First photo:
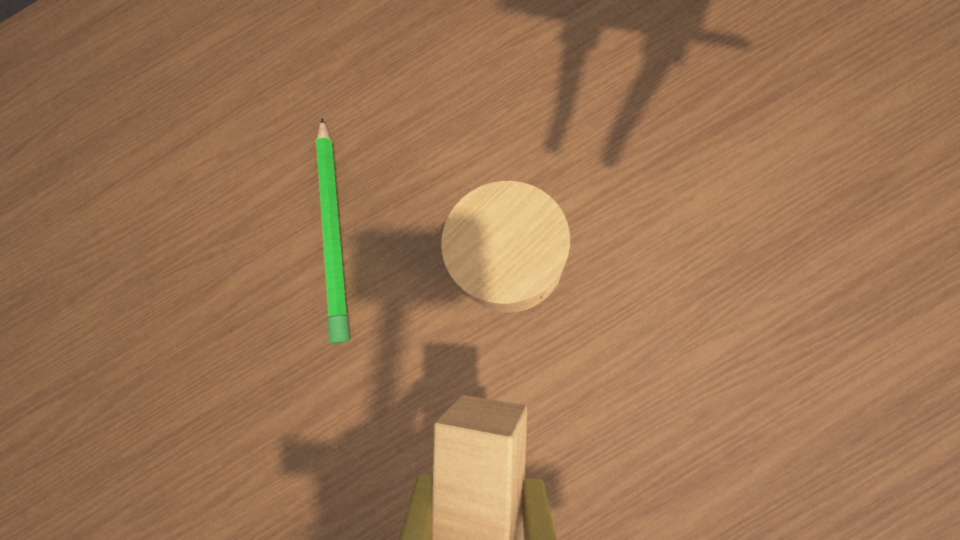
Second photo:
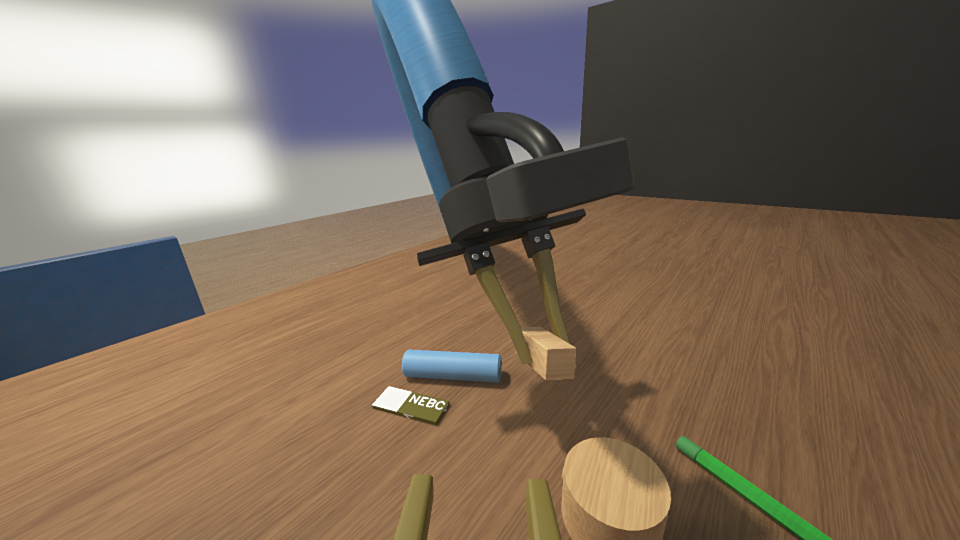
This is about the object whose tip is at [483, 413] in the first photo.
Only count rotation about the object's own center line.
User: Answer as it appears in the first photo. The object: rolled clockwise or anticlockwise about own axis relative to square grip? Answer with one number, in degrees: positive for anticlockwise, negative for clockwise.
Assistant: -17
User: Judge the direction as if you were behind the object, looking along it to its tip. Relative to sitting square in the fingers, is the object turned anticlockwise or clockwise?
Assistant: anticlockwise
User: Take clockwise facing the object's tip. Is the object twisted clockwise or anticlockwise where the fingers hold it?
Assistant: clockwise
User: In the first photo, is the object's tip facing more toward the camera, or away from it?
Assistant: toward
